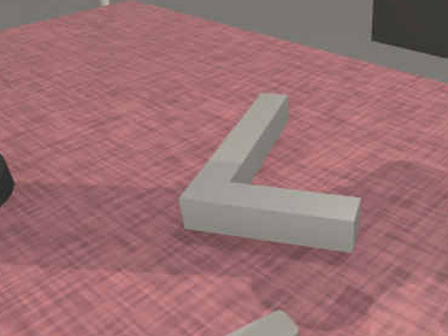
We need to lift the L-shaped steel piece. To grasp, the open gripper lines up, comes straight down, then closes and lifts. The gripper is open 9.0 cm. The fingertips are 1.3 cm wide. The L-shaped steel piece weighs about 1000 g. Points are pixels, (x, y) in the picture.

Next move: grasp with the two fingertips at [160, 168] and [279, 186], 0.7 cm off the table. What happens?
It's held firmly, and lifts cleanly.
